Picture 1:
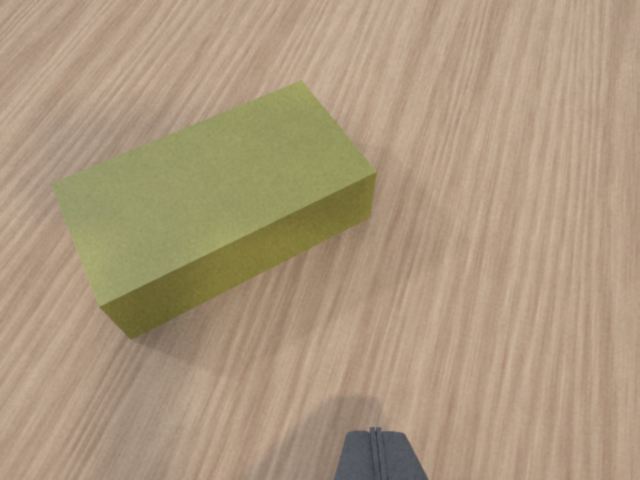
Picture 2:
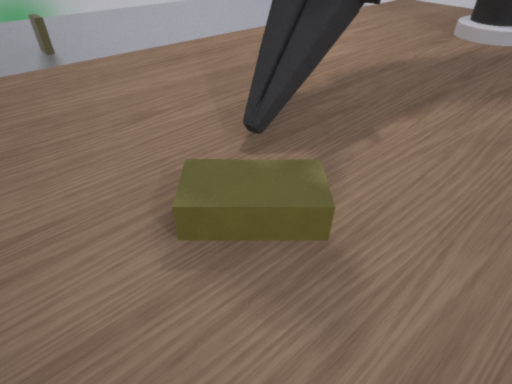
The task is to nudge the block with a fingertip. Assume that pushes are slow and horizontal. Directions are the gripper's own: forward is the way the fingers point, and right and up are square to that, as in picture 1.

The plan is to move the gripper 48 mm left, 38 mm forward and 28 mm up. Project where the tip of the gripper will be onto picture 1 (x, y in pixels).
[181, 249]

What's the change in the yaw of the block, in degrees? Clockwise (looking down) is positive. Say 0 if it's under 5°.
20

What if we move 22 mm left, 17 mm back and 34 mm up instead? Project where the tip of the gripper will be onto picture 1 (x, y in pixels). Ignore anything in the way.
[249, 358]
